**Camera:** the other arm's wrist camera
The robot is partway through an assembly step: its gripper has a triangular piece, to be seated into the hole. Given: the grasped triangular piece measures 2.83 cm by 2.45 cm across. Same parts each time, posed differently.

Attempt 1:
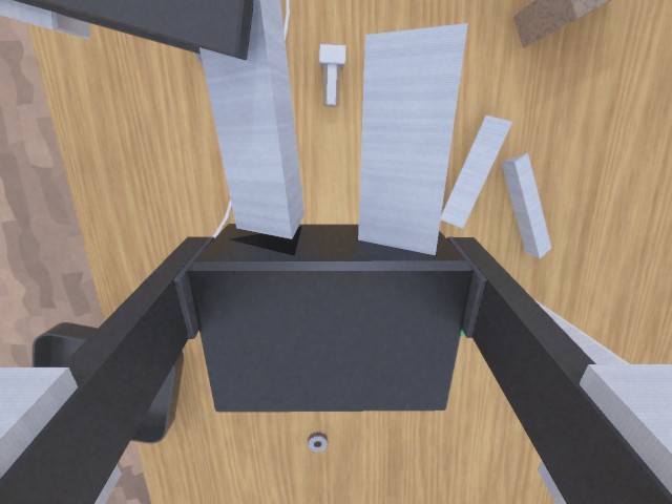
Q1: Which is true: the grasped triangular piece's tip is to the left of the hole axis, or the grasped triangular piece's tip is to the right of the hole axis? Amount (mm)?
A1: 1.4 mm right

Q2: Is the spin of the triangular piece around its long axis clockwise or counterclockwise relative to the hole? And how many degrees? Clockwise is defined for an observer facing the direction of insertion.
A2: 4 degrees clockwise

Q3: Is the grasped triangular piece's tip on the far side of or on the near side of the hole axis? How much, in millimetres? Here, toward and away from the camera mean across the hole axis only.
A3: 6.0 mm to the far side

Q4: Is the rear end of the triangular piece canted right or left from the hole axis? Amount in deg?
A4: 4 degrees left

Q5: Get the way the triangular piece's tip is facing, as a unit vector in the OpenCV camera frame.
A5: [0.07, 0.91, 0.40]

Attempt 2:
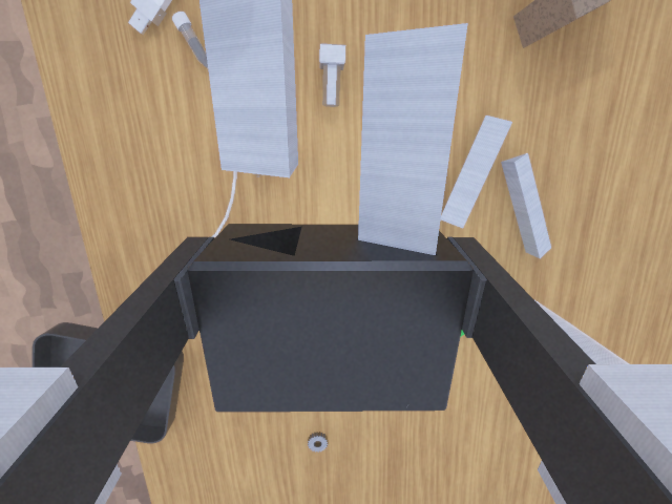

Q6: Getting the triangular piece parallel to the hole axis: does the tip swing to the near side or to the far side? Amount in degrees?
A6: 0 degrees

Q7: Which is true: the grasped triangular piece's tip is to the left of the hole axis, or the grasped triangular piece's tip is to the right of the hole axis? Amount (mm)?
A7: 0.1 mm right

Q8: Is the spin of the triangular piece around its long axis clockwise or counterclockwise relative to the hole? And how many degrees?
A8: 0 degrees

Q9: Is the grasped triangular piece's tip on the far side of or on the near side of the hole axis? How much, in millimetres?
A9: 0.1 mm to the near side

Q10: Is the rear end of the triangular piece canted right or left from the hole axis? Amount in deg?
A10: 0 degrees

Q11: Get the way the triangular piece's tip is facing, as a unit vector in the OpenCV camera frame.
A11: [-0.01, 0.92, 0.39]

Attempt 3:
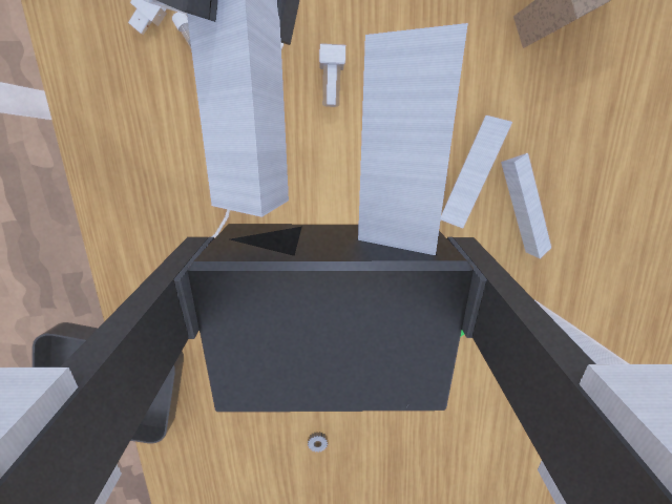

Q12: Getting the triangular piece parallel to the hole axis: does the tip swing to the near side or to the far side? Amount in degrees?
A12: 4 degrees to the far side

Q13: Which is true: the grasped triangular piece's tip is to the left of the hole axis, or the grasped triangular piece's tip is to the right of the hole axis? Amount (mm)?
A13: 6.2 mm left

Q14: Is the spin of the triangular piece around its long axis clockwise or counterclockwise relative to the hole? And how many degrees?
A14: 10 degrees clockwise

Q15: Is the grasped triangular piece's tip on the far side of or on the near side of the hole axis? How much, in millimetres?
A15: 1.7 mm to the far side

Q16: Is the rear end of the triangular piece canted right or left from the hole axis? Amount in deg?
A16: 1 degree right

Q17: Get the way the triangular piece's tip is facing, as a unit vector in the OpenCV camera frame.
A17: [0.00, 0.94, 0.33]
